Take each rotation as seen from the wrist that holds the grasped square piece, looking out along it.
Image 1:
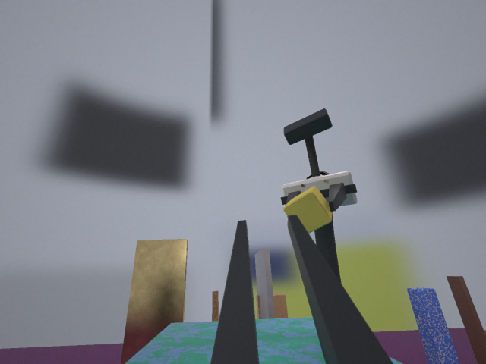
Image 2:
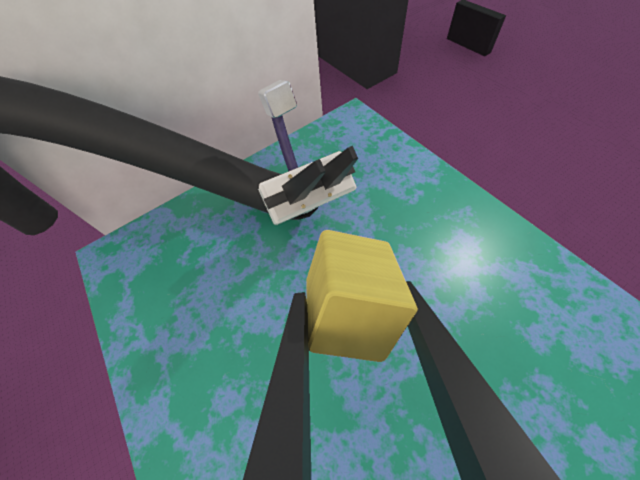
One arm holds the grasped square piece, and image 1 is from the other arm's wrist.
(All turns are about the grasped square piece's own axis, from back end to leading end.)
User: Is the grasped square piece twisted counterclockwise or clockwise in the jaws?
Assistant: Clockwise
